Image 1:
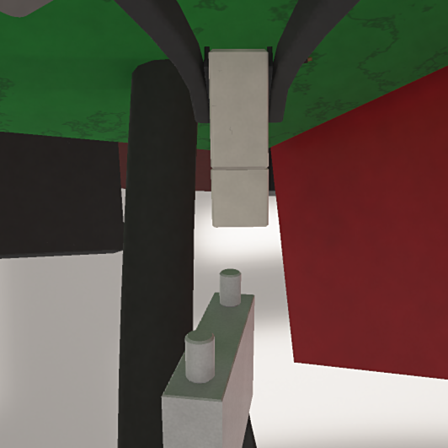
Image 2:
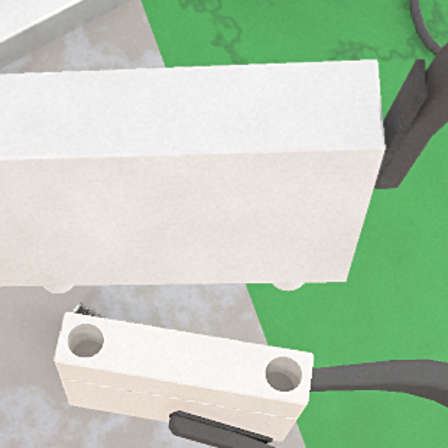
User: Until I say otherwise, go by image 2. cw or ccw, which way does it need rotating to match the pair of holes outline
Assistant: cw

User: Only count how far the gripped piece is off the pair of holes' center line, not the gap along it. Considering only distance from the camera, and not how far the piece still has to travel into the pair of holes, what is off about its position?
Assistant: It is too far from the camera

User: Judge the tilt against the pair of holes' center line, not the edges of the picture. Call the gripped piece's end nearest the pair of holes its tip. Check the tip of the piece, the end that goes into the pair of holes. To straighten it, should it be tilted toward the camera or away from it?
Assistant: Away from it

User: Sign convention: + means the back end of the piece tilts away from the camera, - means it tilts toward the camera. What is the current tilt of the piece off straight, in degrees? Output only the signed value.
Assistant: +2

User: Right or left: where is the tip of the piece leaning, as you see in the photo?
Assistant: right

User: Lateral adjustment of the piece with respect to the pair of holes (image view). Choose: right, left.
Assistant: Right

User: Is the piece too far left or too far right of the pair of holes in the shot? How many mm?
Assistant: Left, 4.1 mm
